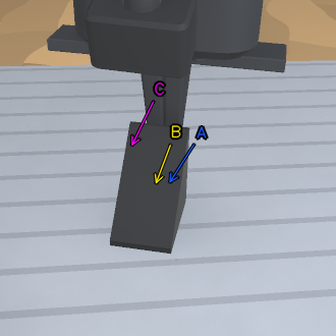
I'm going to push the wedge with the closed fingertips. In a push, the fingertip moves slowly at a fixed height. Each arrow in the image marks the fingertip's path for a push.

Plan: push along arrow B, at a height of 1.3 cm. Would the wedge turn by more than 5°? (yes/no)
no
